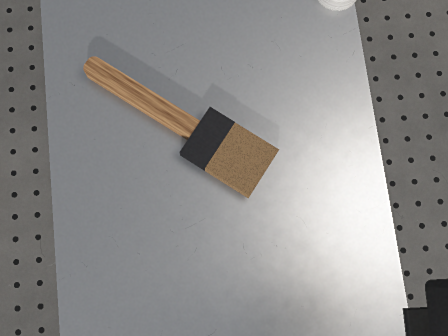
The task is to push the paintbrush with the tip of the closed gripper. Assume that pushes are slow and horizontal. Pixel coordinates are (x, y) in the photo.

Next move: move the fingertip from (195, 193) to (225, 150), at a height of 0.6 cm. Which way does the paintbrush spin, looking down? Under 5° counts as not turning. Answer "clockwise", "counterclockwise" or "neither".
counterclockwise
